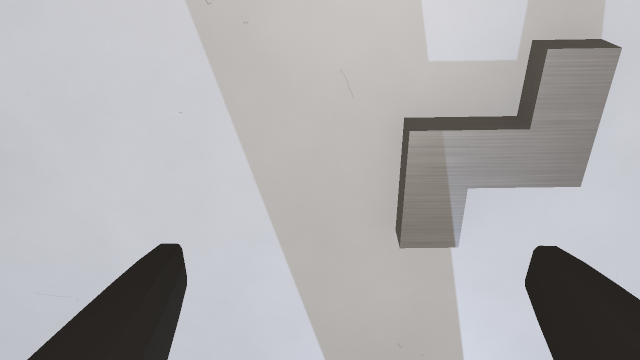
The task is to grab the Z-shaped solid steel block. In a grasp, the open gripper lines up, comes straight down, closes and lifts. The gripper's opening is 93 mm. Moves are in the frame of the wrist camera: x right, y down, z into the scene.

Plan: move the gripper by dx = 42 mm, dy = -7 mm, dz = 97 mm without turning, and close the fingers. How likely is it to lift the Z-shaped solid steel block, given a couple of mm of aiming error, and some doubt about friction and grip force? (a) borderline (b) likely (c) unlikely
b

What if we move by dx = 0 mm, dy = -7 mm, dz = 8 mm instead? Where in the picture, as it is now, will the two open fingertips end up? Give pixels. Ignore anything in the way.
(192, 234) and (516, 236)

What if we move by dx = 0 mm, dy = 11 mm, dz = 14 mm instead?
(198, 289) and (507, 291)

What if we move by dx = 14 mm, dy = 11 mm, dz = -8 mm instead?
(231, 312) and (601, 315)

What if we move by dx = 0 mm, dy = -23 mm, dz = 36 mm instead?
(214, 178) and (482, 179)

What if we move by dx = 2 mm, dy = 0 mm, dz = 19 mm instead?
(208, 251) and (506, 253)

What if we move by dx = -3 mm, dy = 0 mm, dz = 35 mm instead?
(207, 244) and (475, 246)

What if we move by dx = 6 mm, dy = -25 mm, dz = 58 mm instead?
(243, 174) and (477, 175)
